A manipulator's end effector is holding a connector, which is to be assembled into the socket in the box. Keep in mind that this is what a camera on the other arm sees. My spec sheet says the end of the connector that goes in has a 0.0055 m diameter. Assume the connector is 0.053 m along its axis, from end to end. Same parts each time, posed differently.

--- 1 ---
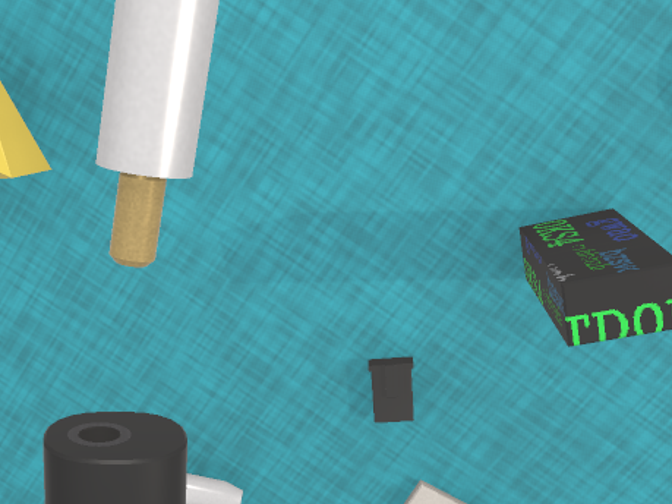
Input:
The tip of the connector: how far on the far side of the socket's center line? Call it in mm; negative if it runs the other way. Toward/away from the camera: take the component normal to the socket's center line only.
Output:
-6.4
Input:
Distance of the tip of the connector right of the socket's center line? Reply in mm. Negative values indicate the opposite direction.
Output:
4.0
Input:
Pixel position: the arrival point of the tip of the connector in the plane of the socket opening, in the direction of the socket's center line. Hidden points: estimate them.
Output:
(130,453)
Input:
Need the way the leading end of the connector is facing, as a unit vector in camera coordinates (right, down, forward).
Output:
[-0.13, 0.93, 0.35]

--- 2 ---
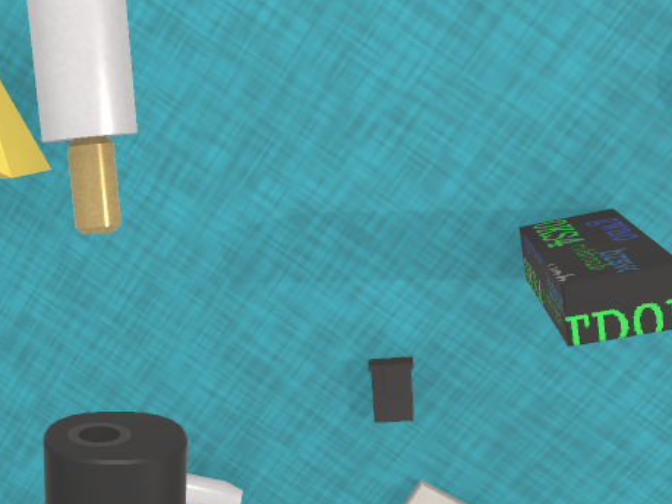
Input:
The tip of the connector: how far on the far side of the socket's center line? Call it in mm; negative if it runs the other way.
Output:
-4.4
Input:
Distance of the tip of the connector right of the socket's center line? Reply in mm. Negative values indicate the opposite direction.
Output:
0.1
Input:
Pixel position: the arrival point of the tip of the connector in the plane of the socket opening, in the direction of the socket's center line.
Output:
(100,447)
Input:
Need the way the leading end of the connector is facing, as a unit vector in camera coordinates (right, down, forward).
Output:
[0.09, 0.97, 0.23]

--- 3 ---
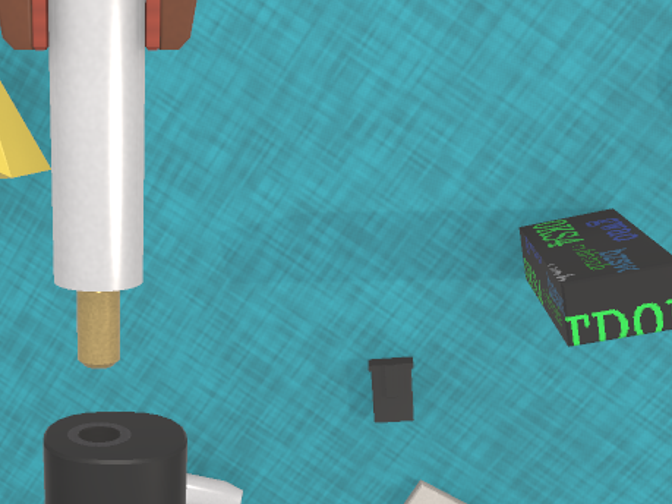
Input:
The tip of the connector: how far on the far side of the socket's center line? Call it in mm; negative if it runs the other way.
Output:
0.0
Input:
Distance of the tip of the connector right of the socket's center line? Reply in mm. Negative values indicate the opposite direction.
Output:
0.0
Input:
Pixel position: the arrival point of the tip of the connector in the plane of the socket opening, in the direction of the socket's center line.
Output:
(99,434)
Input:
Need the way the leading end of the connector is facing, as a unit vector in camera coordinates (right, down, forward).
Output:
[0.00, 0.94, 0.35]

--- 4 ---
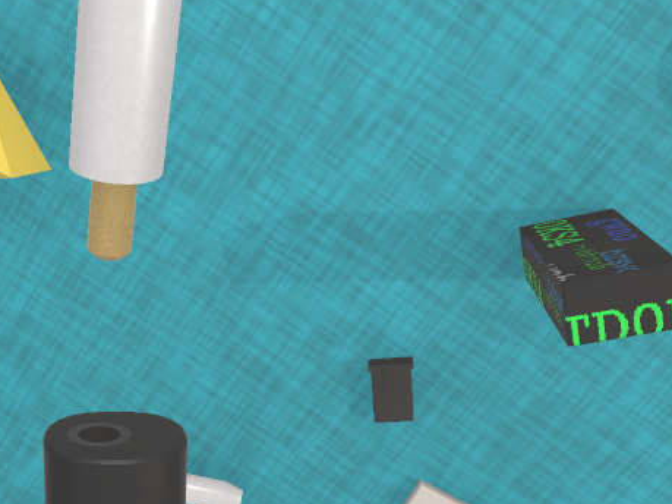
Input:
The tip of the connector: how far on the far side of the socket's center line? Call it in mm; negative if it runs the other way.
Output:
-0.6
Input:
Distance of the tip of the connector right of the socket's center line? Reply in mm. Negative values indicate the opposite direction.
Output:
1.3
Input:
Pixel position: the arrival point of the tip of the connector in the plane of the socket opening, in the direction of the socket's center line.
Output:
(109,436)
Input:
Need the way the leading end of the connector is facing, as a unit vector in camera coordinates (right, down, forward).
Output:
[-0.08, 0.85, 0.52]

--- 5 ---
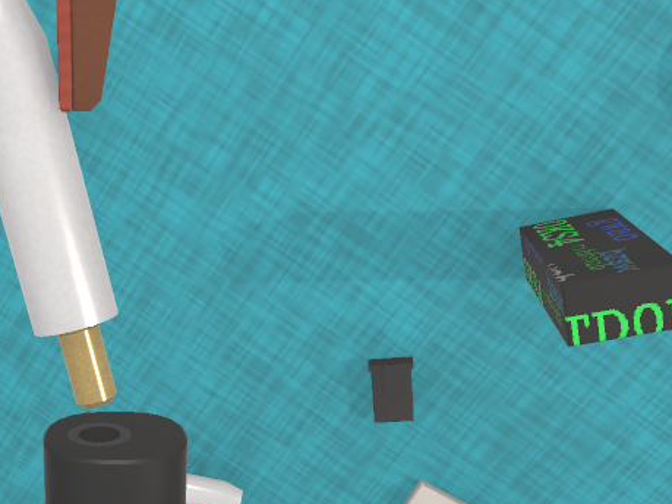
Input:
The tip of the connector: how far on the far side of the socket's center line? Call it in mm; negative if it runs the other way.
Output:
0.0
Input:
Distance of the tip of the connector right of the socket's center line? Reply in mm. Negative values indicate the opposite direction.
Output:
-0.1
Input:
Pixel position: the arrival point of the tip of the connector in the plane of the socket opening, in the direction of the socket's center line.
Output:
(98,434)
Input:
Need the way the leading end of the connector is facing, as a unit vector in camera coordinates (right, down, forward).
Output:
[0.25, 0.94, 0.24]
